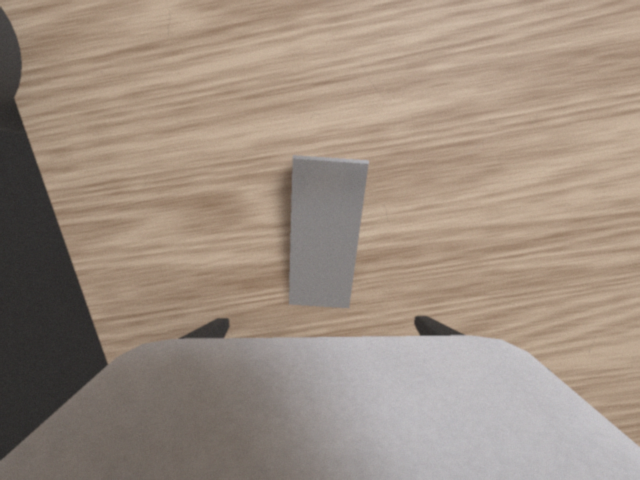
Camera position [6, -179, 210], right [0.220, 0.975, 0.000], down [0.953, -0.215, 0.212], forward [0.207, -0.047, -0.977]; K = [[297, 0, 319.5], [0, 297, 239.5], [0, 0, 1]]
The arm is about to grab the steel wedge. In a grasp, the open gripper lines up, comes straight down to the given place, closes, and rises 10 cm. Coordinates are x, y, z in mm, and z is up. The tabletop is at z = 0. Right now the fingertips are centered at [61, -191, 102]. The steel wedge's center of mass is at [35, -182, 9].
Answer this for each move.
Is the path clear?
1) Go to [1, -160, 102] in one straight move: Yes.
